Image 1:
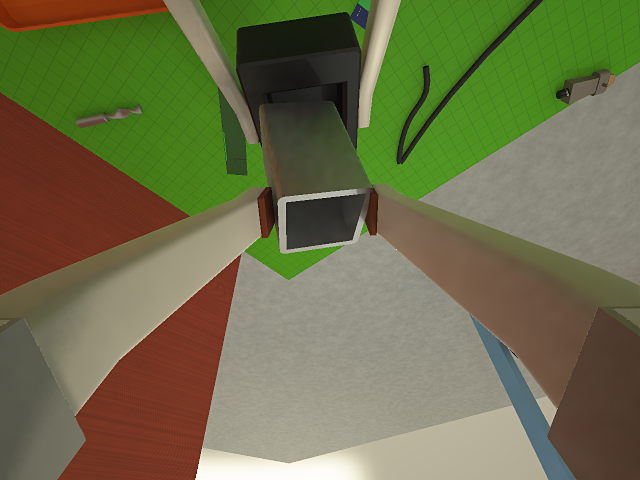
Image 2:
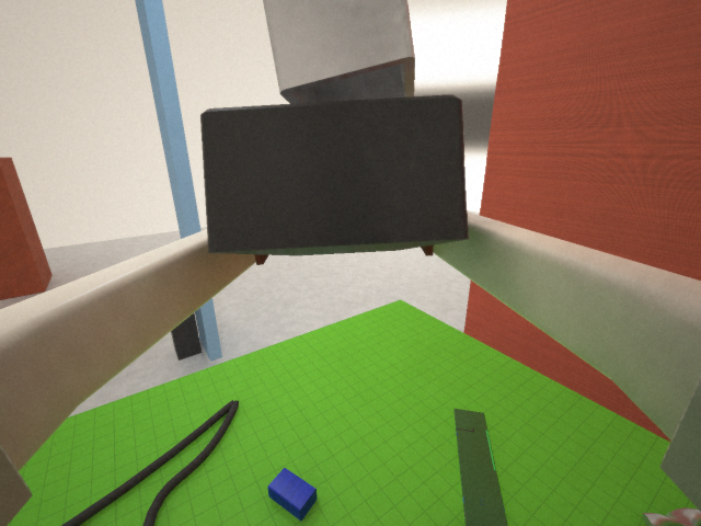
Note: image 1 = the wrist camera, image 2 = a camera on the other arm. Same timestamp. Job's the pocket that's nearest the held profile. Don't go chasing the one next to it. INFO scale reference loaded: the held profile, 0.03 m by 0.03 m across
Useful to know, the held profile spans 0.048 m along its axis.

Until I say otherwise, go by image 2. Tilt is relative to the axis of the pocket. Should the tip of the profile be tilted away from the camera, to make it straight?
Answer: No

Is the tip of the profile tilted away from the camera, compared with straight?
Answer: Yes
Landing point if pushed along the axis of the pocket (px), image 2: (357, 146)

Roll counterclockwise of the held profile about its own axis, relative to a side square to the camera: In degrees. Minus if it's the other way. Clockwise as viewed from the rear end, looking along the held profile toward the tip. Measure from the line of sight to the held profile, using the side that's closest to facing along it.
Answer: -6.0
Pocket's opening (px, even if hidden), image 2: (335, 153)
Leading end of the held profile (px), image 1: (296, 135)
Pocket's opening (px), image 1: (308, 122)
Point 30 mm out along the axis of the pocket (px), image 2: (329, 40)
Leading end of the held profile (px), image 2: (354, 98)
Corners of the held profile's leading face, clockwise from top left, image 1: (258, 104), (335, 100), (327, 160), (263, 166)
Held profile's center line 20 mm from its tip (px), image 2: (341, 14)
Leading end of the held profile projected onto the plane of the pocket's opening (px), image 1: (294, 116)
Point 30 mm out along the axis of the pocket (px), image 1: (316, 173)
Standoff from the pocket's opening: 12 mm
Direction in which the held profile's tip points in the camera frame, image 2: [0.17, 0.98, 0.12]
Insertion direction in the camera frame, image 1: [-0.12, -0.88, 0.47]

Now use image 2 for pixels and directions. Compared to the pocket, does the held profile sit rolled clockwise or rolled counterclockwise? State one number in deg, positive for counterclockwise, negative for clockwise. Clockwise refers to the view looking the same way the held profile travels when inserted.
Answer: -10.2

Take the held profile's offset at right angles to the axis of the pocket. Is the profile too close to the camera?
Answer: Yes.

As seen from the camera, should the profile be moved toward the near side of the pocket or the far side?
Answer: far

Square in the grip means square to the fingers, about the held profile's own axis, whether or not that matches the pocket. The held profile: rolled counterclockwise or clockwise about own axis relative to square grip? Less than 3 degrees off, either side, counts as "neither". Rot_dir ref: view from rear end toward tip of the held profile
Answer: Clockwise

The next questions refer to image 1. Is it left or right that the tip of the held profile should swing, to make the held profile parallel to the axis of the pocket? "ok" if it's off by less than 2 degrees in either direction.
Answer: Right

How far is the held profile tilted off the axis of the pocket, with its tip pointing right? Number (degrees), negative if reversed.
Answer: -6.5
